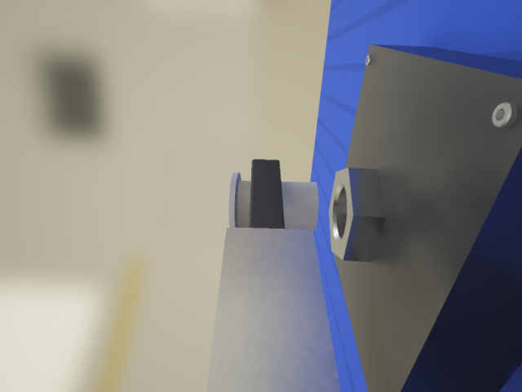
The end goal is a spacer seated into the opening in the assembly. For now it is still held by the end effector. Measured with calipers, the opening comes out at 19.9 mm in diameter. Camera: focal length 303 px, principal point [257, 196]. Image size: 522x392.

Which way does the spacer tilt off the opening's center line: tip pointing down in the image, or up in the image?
up
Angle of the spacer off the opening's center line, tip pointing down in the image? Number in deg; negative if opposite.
-1.8
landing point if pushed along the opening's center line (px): [339, 207]
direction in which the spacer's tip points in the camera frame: [1.00, 0.03, -0.05]
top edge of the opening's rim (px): [340, 186]
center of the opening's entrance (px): [339, 212]
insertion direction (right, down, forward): [1.00, 0.06, -0.03]
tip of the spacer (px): [314, 206]
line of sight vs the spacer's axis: 82.2 deg
